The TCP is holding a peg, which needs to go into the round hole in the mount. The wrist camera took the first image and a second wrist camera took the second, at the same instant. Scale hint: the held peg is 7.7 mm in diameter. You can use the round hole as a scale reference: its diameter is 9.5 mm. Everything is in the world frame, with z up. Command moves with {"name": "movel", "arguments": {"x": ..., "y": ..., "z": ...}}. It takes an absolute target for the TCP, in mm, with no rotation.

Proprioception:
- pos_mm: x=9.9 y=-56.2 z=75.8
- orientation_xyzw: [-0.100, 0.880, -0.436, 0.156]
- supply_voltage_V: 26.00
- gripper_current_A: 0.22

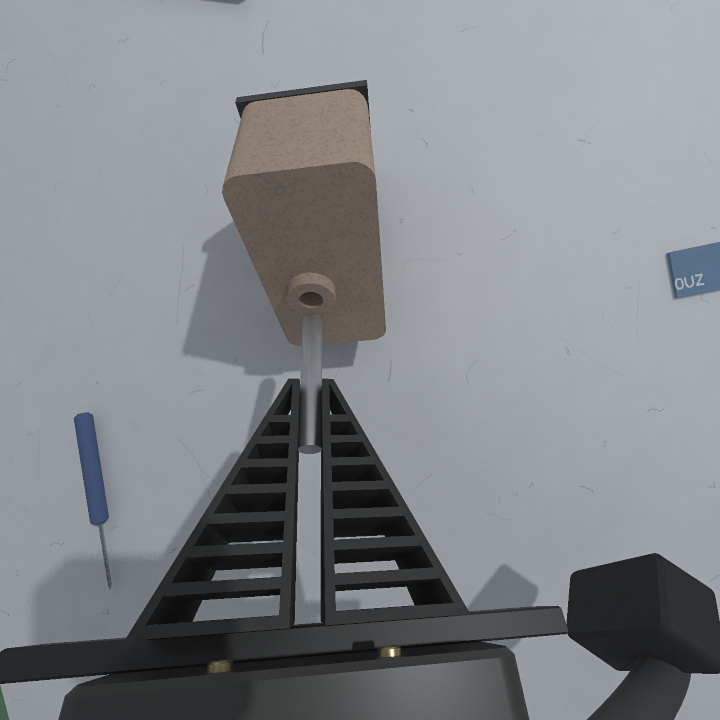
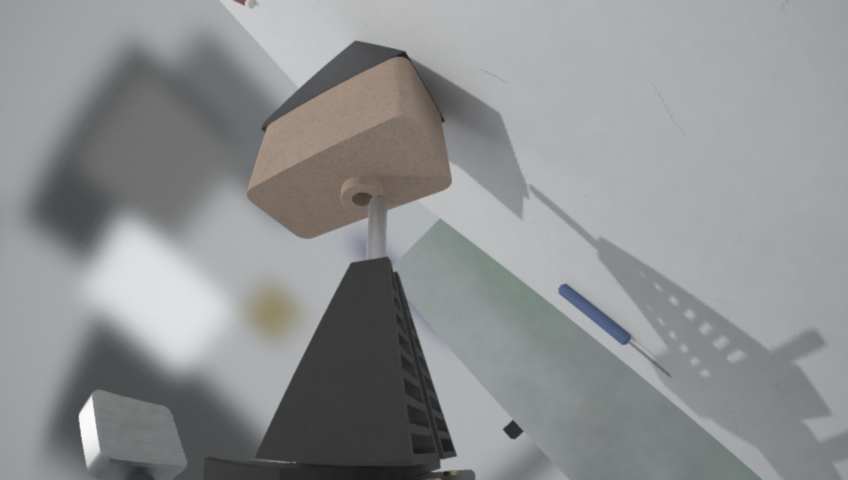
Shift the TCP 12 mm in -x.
{"name": "movel", "arguments": {"x": -2.1, "y": -56.2, "z": 75.8}}
